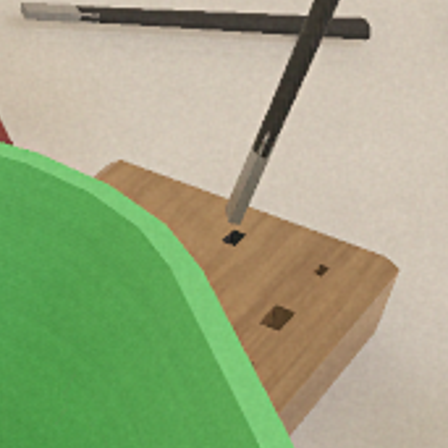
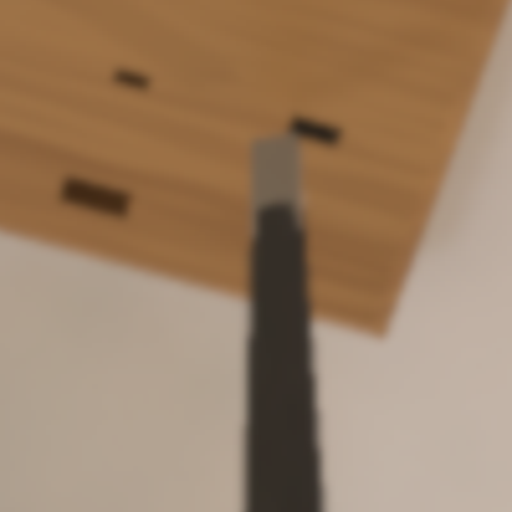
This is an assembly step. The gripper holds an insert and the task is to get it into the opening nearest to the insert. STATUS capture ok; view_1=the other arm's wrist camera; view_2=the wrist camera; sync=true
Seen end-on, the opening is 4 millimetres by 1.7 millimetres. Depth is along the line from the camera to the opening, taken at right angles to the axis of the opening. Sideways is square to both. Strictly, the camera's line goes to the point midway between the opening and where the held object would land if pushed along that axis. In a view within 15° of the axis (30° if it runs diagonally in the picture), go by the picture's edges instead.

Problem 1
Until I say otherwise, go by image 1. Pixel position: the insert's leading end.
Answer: (232, 217)
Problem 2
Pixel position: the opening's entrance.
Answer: (233, 237)
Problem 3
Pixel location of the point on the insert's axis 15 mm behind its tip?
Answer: (282, 100)
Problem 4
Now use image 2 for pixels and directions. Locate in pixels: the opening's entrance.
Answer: (315, 131)
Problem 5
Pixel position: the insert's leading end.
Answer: (276, 143)
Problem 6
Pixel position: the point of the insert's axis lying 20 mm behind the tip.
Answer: (279, 317)
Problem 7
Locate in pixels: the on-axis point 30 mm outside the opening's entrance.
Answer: (307, 366)
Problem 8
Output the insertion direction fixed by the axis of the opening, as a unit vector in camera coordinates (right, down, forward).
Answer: [0.06, -0.33, 0.94]
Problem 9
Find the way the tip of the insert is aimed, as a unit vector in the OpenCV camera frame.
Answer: [0.02, -0.41, 0.91]
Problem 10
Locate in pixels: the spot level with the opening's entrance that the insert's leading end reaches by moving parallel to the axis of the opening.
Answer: (277, 117)
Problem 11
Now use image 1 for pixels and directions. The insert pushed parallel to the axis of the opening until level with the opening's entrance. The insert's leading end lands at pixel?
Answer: (222, 246)
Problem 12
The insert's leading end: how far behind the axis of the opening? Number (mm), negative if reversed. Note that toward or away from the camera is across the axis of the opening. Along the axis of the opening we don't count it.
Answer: -2.9
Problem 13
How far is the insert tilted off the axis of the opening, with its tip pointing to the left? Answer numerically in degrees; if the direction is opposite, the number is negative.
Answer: 5
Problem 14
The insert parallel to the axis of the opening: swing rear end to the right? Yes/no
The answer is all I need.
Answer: no
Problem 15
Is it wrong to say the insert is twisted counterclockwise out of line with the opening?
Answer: No
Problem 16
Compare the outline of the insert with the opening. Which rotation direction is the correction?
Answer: Clockwise
